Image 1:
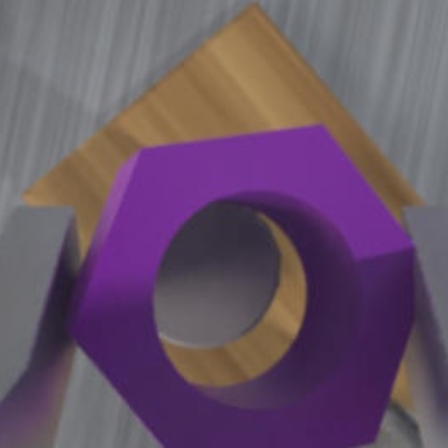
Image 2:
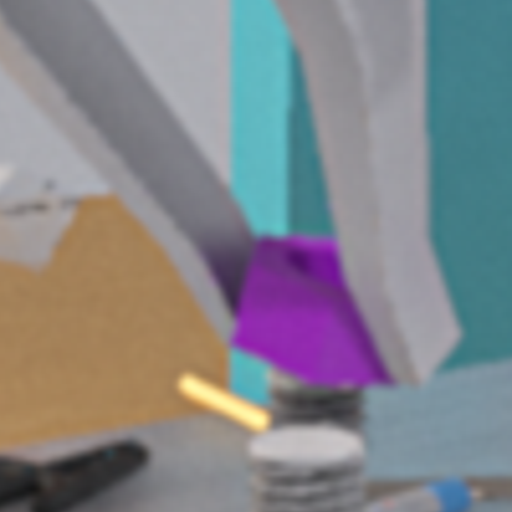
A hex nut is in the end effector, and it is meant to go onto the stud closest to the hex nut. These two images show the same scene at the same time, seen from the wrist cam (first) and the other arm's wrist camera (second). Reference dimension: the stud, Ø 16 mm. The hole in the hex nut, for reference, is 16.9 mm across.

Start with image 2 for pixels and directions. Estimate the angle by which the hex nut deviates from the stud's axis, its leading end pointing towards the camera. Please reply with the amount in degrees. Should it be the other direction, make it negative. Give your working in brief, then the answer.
If it were straight, the hex nut would be seen about 77° from end-on
It's seen about 70° from end-on
Its tail end leans 77 - 70 = 7° nearer to the camera, so its leading end points further from the camera
=> -7
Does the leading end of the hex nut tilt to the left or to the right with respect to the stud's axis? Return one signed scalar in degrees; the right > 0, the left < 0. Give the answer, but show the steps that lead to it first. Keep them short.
Leading end at (317, 350)
10 mm back along its center line: (333, 290)
If it were straight, that would be at (318, 286)
The difference has a component of 14.9 px to the right
At about 6.69 px/mm, that's 14.9 / 6.69 = 2.2 mm
Its tail end leans asin(2.2 / 10) = 13° that way, so its leading end points to the left
=> -13
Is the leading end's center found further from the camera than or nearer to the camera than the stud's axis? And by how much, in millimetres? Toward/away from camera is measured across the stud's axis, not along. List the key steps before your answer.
Leading end at (317, 350), stud at (316, 371)
Gap along the axis ≈ 3.9 mm
Pushed straight on, it lands at (317, 375)
Its miss has a component of 4.3 px nearer to the camera
Scale that way ≈ 1.52 px/mm
Offset = 4.3 / 1.52 = 2.8 mm
=> Nearer, 2.8 mm
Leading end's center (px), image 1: (219, 293)
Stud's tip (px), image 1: (200, 269)
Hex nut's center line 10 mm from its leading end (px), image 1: (248, 297)
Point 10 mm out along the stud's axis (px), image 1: (195, 275)
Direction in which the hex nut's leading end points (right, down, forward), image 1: [-0.26, 0.08, 0.96]
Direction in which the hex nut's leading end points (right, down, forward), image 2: [-0.28, 0.91, 0.31]
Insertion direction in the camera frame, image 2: [-0.04, 0.97, 0.22]
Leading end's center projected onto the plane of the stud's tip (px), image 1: (220, 290)
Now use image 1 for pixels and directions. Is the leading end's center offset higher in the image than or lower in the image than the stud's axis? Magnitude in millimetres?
Lower, 2.0 mm
